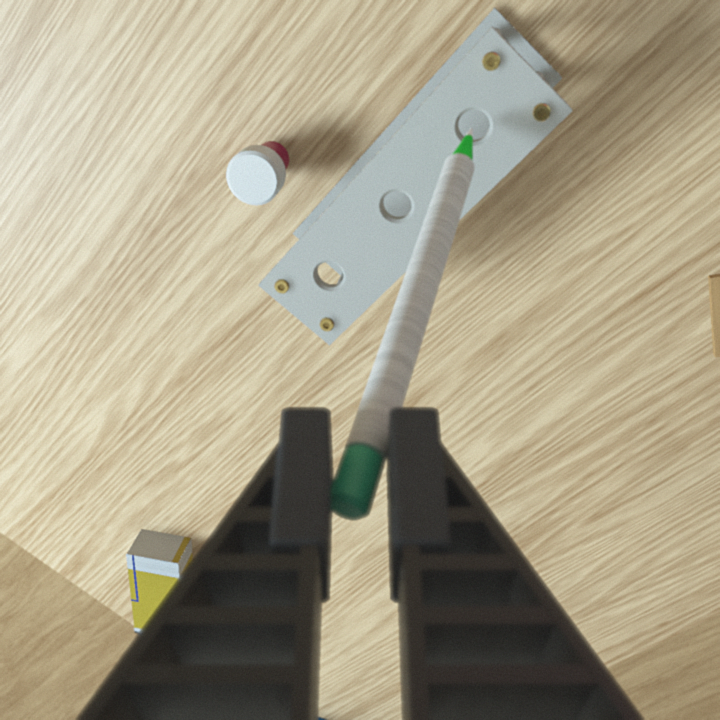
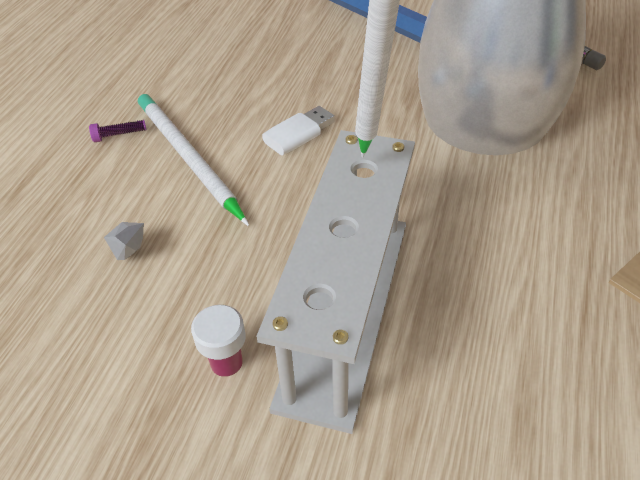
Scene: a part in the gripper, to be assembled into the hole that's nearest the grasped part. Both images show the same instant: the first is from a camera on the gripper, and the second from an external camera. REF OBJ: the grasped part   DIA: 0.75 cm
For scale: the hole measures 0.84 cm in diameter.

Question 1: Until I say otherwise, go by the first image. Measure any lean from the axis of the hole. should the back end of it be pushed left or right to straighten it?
right
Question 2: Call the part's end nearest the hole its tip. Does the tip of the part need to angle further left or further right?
Further left
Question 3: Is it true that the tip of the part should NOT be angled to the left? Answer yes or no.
no
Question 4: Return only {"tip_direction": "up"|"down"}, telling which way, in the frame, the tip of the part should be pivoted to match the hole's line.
{"tip_direction": "down"}
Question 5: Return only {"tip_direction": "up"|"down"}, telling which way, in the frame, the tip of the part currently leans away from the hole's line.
{"tip_direction": "up"}
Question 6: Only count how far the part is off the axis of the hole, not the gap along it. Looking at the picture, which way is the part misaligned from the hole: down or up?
Up
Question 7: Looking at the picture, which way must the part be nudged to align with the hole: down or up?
Down
